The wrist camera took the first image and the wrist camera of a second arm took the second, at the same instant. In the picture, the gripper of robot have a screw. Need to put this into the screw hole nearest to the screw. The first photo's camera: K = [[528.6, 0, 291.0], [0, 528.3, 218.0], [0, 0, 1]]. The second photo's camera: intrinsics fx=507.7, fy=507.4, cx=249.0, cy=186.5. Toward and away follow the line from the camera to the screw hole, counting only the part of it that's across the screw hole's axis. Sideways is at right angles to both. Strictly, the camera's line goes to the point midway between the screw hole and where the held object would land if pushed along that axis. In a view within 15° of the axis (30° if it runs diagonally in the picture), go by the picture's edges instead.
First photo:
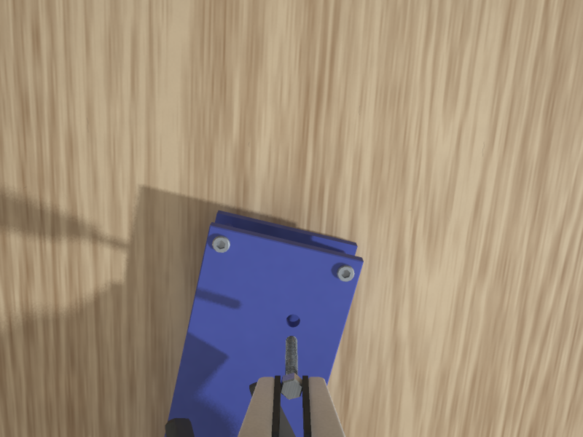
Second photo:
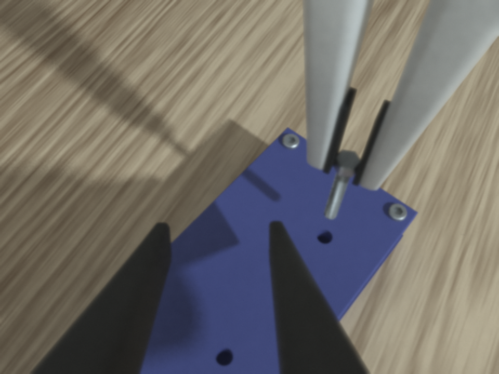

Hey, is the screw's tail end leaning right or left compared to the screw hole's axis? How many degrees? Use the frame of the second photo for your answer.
0°
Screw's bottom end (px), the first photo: [291, 340]
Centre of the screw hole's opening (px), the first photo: [293, 320]
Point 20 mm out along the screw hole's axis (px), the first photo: [293, 346]
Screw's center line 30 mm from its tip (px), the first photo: [291, 389]
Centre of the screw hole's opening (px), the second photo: [324, 236]
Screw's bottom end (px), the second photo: [330, 214]
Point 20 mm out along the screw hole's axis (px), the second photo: [334, 208]
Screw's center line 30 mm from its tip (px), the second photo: [348, 159]
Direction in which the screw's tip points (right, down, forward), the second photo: [-0.02, 0.51, 0.86]
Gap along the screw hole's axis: 15.7 mm
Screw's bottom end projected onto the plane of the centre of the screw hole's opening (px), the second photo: [323, 235]
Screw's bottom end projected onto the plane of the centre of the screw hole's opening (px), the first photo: [291, 320]
